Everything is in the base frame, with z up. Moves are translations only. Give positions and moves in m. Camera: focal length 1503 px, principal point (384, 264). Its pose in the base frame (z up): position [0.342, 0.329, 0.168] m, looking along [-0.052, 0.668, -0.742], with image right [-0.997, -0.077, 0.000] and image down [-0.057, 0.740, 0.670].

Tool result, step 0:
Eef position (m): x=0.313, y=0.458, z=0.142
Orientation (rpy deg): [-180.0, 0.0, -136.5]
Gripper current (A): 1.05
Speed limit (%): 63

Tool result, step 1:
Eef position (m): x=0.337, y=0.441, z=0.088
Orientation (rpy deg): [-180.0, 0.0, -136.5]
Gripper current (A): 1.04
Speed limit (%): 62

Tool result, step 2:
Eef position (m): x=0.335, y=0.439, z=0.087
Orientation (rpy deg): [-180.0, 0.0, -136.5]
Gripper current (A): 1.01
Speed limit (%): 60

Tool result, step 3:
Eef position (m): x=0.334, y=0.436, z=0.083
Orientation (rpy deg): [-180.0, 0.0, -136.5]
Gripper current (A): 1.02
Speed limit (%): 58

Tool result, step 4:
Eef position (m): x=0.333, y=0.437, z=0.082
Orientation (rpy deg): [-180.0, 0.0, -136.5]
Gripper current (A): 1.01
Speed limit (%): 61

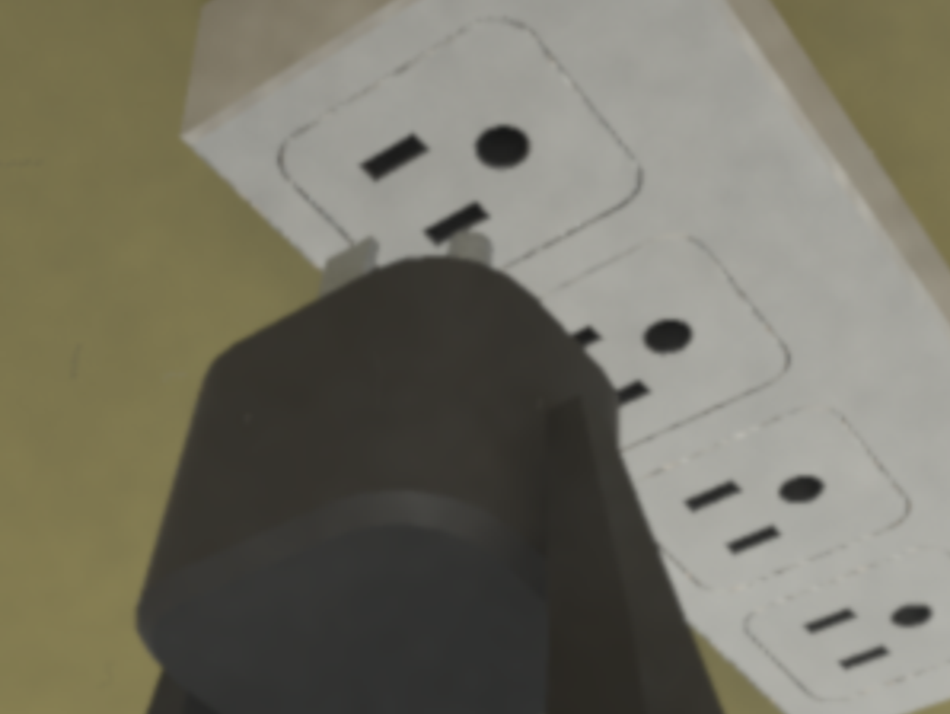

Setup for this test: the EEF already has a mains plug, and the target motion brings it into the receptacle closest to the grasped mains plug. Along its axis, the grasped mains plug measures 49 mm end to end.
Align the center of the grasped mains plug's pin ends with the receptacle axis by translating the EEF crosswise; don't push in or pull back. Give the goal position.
x=0.328, y=0.439, z=0.082

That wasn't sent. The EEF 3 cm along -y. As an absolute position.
x=0.333, y=0.407, z=0.082

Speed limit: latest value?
61%
